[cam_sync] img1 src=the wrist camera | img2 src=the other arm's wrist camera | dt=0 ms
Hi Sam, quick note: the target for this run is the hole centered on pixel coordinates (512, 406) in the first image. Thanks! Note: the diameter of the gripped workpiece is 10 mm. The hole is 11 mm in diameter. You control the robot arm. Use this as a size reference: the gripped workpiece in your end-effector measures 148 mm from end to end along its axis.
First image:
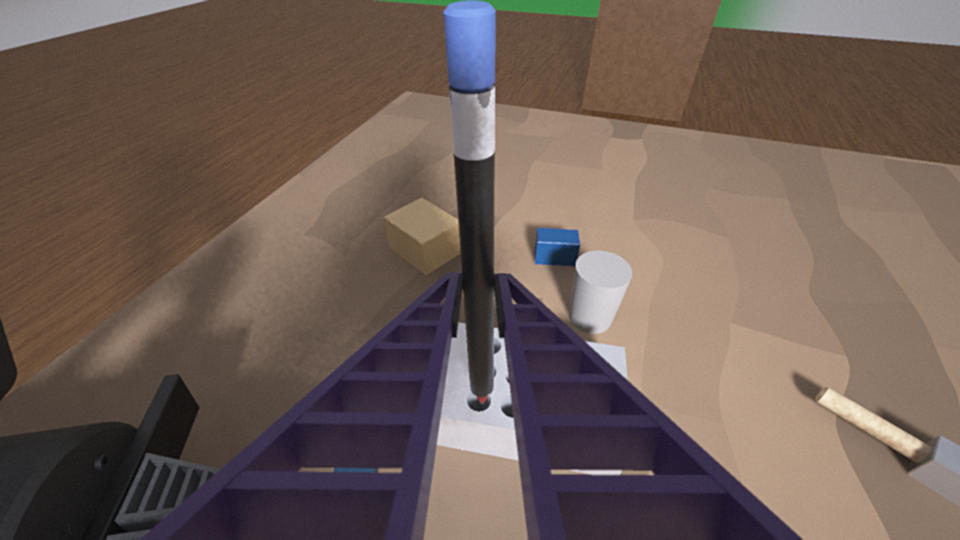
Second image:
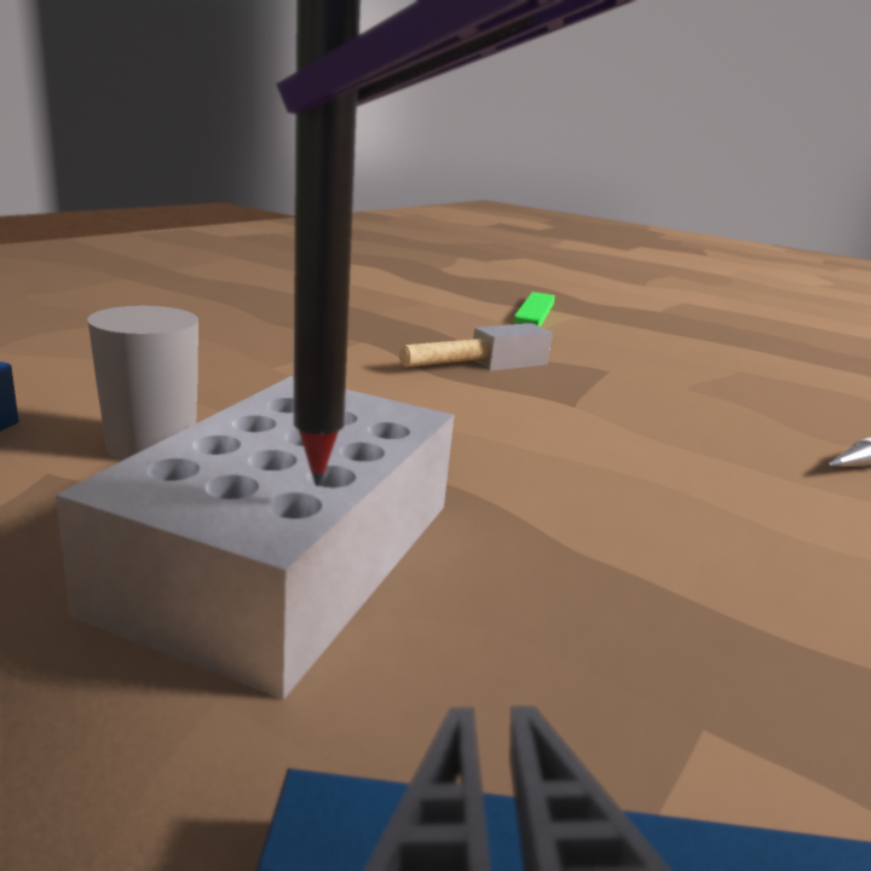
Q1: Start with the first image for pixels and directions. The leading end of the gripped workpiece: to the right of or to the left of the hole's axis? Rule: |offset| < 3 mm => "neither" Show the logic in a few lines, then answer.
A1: Lower end at (482, 403), hole at (512, 406)
Gap along the axis ≈ 4.7 mm
Pushed straight in, it lands at (482, 408)
Its miss has a component of 30.3 px to the left
Scale that way ≈ 2.26 px/mm
Offset = 30.3 / 2.26 = 13.4 mm
So: left

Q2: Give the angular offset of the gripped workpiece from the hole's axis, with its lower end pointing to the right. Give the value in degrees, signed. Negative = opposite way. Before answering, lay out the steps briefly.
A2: Lower end at (482, 403)
50 mm back along its center line: (479, 330)
If it were straight, that would be at (483, 331)
The difference has a component of 3.2 px to the left
At about 2.84 px/mm, that's 3.2 / 2.84 = 1.1 mm
Its tail end leans asin(1.1 / 50) = 1° that way, so its lower end points to the right
So: 1

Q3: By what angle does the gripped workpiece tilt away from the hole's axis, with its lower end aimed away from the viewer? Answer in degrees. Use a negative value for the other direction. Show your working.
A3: Lower end at (482, 403)
50 mm back along its center line: (479, 330)
If it were straight, that would be at (483, 331)
The difference has a component of 0.4 px away from the viewer
At about 2.26 px/mm, that's 0.4 / 2.26 = 0.2 mm
Its tail end leans asin(0.2 / 50) = 0° that way
So: 0

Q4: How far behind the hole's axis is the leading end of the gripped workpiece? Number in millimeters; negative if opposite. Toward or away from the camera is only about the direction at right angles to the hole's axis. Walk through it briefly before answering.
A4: The first image: lower end at (482, 403), hole at (512, 406)
The second image: lower end at (317, 485), hole at (331, 476)
Let g be the gap along the axis, d the offset away from the first image's camera, and s the offset to the right in the first image
s ≈ -13.4 mm
In the first image it looks -0.8 mm out along the axis: 0.48 g + 0.87 d + 0.06 s = -0.8
In the second image it looks -1.9 mm out along the axis: 0.89 g + 0.17 d + 0.42 s = -1.9
Solving: g = 4.7 mm, d = -2.6 mm
So: -2.6
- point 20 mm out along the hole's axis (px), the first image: (515, 381)
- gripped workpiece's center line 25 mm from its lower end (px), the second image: (320, 370)
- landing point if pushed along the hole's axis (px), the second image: (316, 505)

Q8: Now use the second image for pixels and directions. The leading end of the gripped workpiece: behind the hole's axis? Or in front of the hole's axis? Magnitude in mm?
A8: 13.3 mm in front

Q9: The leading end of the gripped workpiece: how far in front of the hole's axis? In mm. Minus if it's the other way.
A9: 13.3
